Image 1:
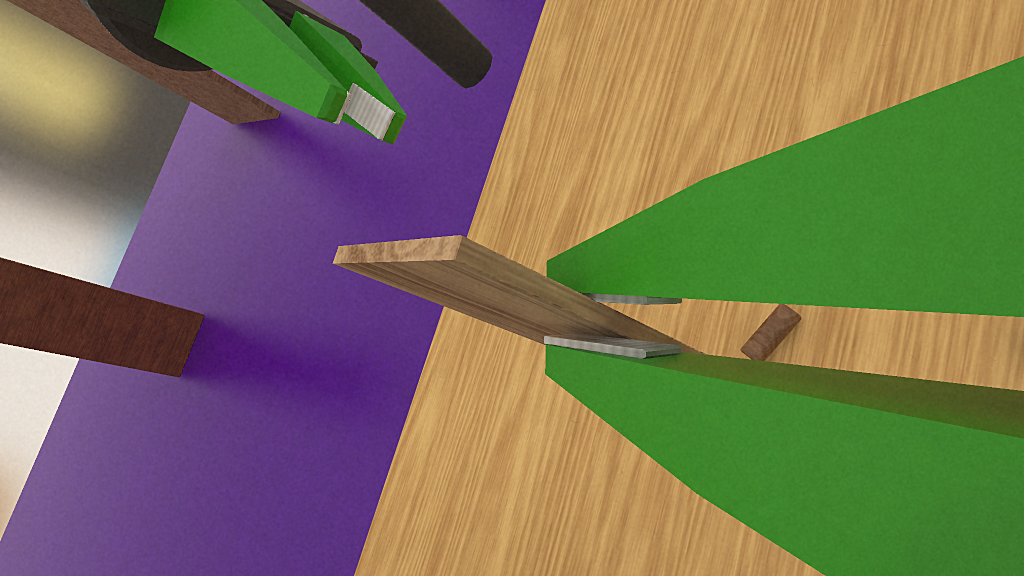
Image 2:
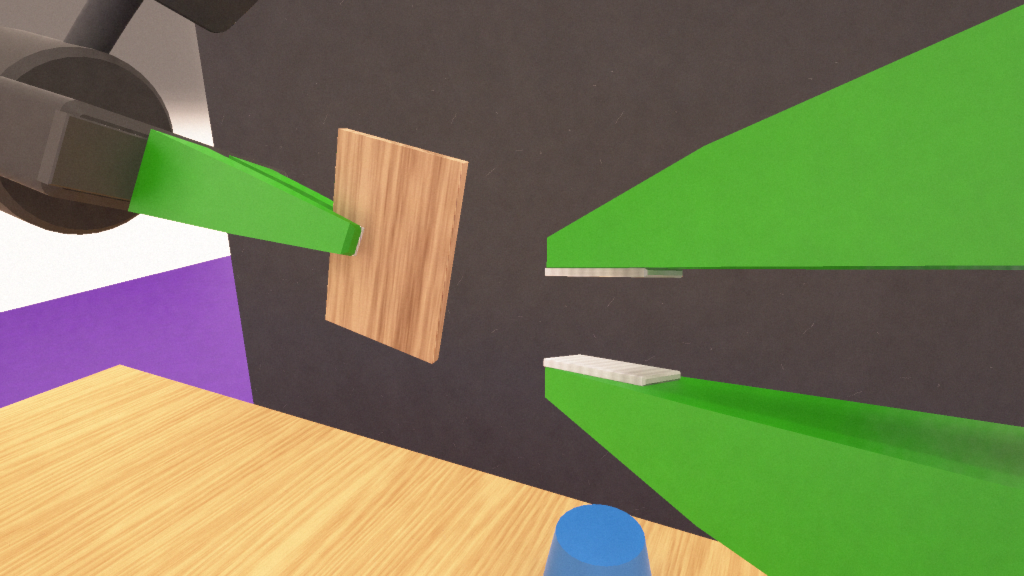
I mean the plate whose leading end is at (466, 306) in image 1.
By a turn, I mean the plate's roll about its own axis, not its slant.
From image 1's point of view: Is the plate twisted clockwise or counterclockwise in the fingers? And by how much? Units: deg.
19° clockwise

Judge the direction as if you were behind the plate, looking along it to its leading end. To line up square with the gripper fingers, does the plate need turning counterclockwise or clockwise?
Counterclockwise

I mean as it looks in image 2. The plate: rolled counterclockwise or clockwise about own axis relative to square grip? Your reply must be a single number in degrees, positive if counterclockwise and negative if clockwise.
+19

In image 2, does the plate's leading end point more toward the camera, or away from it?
Toward
